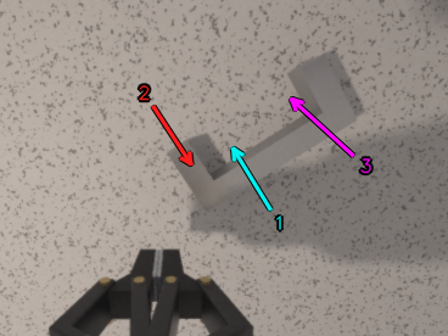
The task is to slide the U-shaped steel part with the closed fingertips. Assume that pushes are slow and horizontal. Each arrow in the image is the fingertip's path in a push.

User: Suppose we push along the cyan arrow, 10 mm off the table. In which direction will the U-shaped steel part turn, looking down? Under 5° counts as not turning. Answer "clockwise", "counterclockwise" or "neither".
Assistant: clockwise
